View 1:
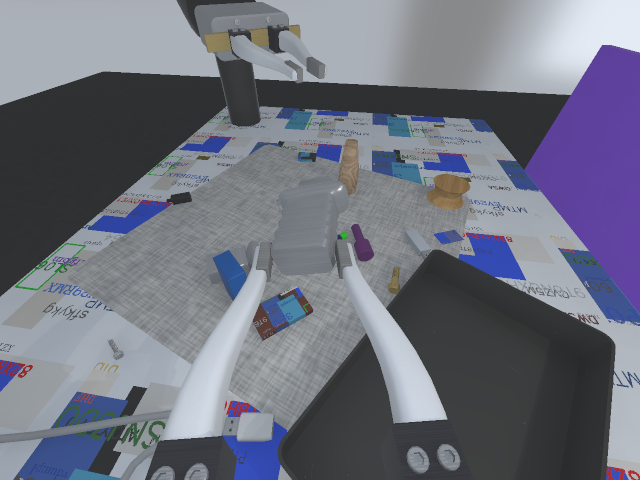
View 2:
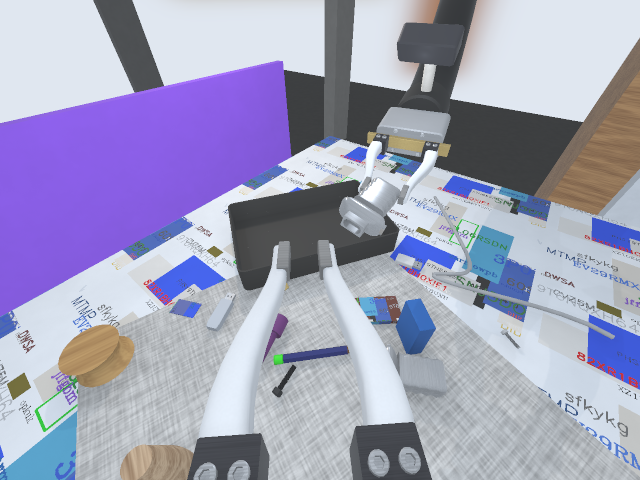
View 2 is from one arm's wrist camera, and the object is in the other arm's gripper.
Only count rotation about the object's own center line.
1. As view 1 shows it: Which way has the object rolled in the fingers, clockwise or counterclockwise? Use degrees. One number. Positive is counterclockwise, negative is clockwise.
15.3
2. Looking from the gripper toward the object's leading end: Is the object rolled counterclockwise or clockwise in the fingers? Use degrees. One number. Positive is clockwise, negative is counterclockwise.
-15.3
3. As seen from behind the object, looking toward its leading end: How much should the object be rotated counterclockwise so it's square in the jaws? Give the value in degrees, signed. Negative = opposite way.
-15.3
